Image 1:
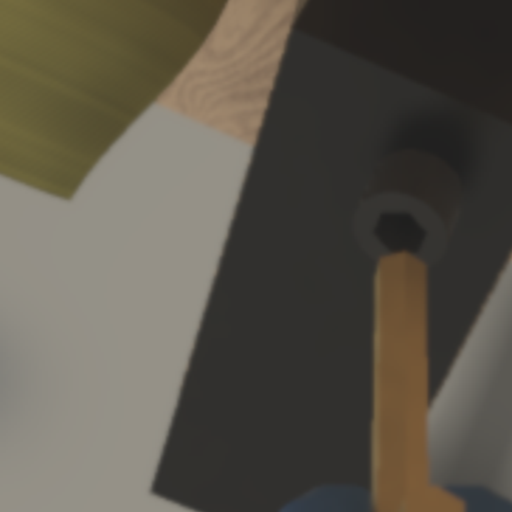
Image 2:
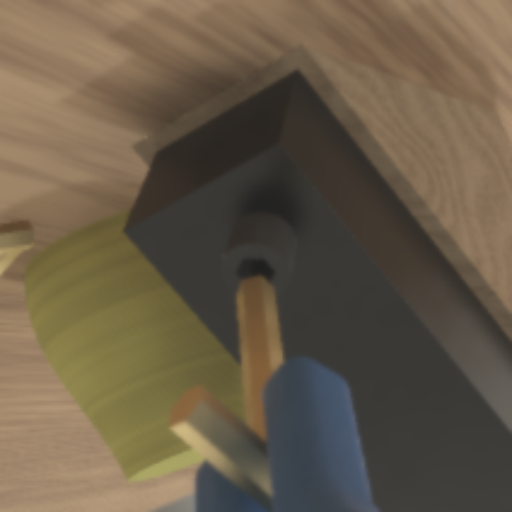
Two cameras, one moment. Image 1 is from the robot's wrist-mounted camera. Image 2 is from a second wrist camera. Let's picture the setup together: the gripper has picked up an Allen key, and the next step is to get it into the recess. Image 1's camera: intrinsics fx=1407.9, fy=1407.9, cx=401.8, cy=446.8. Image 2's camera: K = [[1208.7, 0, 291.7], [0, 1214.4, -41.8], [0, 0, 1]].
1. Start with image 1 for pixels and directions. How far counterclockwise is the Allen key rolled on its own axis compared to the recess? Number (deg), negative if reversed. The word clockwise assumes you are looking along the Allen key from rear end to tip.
7
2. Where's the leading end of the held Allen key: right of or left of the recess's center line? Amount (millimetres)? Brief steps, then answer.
Tip at [400, 268], recess at [399, 232]
Gap along the axis ≈ 4.5 mm
Pushed straight in, it lands at [413, 234]
Its miss has a component of 13.4 px right
Scale that way ≈ 11.76 px/mm
Offset = 13.4 / 11.76 = 1.1 mm
So: Right, 1.1 mm
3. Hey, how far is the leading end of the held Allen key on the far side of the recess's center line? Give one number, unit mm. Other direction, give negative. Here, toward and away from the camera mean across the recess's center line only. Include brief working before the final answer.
Image 1: tip at [400, 268], recess at [399, 232]
Image 2: tip at [255, 290], recess at [255, 272]
Let g be the gap along the axis, d the offset away from image 1's camera, and s the offset to the right in image 1
s ≈ 1.1 mm
In image 1 it looks 2.7 mm out along the axis: 0.66 g + 0.75 d - 0.01 s = 2.7
In image 2 it looks 0.5 mm across the axis (right is positive): 0.77 d + 0.64 s = 0.5
Solving: g = 4.4 mm, d = -0.3 mm
So: -0.3
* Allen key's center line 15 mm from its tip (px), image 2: [262, 367]
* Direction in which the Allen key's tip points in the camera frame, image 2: [-0.08, -0.26, 0.96]
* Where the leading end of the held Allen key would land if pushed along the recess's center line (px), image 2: [261, 266]
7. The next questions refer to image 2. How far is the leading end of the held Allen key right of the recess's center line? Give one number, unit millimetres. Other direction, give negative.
0.5
